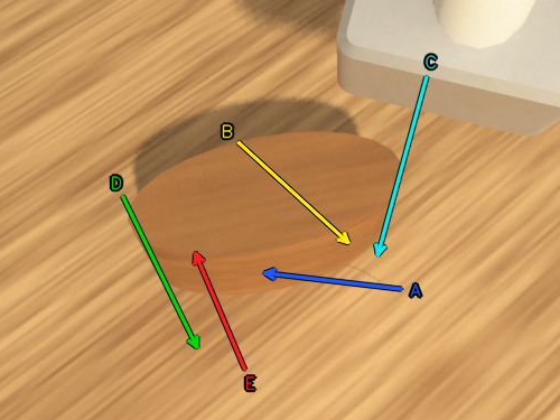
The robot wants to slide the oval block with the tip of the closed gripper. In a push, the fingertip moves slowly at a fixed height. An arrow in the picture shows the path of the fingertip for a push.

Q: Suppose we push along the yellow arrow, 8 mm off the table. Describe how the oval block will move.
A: It slides, and turns clockwise by about 45° (seen from above).
